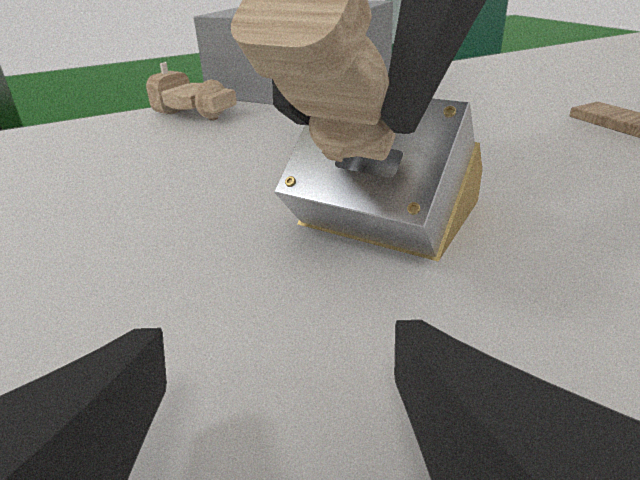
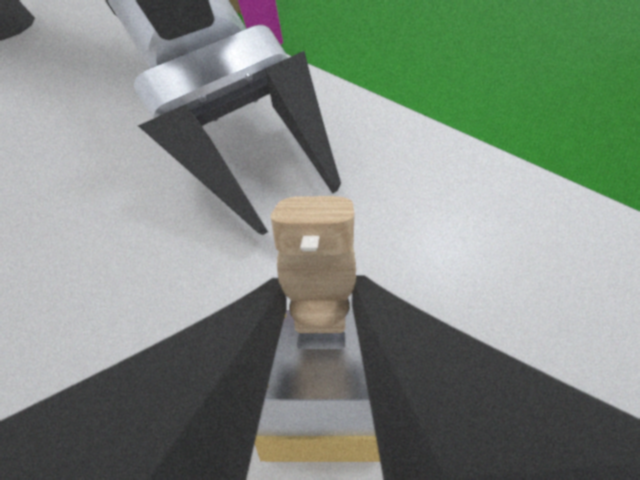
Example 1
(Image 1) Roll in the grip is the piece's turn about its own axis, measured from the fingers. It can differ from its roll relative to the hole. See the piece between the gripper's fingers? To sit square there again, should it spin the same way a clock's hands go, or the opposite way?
It should spin the opposite way to a clock's hands, by 3°.
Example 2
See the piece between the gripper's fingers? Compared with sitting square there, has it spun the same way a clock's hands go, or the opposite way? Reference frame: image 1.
It has spun the same way as a clock's hands, by 3°.
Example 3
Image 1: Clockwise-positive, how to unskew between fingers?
-3°
